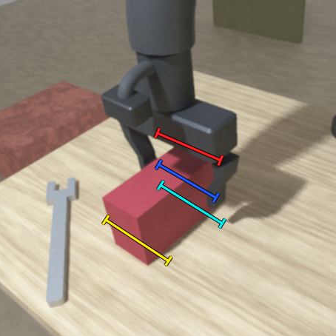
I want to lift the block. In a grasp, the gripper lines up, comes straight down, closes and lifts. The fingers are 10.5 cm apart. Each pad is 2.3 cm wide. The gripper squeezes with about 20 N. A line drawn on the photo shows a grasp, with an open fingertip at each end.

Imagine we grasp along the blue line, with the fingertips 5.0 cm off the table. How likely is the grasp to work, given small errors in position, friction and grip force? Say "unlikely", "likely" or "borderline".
likely
